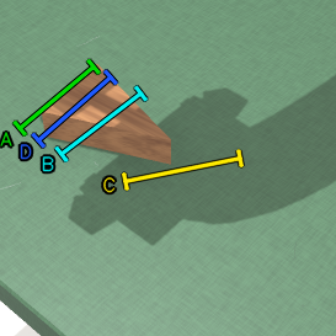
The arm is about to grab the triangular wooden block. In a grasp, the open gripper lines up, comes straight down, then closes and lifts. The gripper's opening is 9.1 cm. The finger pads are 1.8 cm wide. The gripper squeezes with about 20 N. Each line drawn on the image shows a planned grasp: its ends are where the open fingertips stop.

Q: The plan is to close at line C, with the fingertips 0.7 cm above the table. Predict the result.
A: The fingers miss it, and close on air.
